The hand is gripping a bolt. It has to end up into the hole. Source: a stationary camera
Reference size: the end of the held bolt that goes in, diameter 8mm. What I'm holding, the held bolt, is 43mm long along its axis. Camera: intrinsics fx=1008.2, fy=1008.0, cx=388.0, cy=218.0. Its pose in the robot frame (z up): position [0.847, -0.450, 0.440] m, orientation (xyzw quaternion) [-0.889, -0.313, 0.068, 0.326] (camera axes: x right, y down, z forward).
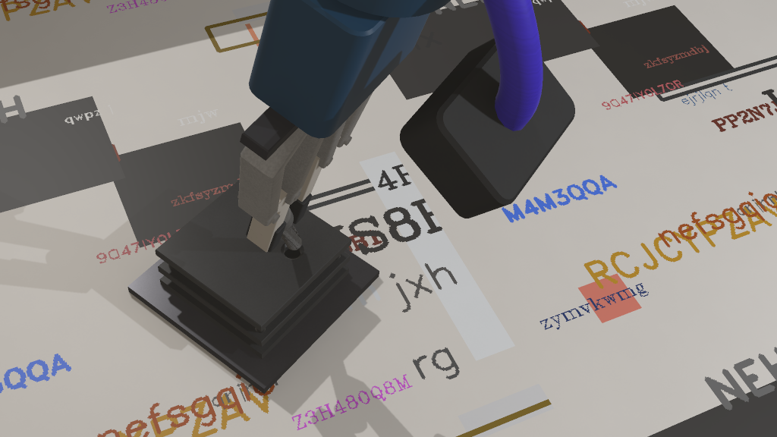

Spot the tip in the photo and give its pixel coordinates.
x=294, y=243

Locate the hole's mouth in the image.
x=292, y=250

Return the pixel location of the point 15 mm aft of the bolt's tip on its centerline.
x=288, y=233

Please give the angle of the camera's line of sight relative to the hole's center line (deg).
37

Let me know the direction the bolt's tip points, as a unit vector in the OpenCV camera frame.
[0.09, 0.33, 0.94]

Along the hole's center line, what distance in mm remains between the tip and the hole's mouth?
5 mm

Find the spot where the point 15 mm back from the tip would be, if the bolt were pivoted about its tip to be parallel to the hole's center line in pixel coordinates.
x=294, y=224

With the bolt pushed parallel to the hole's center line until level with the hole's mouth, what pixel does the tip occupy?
x=294, y=248

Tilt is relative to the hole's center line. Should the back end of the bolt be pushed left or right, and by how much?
Right, 11°

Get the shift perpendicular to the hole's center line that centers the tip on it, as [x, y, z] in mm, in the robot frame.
[-0.2, -1.1, 0.0]

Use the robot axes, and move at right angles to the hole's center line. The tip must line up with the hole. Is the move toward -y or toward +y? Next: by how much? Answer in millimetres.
1 mm -y

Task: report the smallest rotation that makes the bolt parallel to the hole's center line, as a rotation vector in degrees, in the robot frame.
[-21, -4, 0]

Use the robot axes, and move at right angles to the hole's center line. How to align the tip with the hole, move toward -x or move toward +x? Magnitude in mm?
0 mm

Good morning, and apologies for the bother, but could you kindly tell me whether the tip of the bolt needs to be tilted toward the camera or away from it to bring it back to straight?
Toward

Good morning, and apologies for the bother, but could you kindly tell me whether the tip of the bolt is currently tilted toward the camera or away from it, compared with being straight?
Away

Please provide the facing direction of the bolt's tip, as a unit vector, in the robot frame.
[-0.06, 0.36, -0.93]
